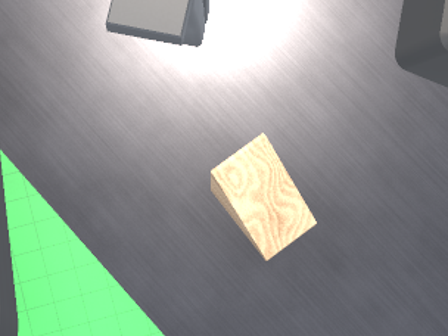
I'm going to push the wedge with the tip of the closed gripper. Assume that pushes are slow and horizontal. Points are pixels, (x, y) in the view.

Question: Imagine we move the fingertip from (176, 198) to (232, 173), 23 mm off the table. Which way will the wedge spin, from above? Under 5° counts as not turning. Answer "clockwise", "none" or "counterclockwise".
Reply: clockwise
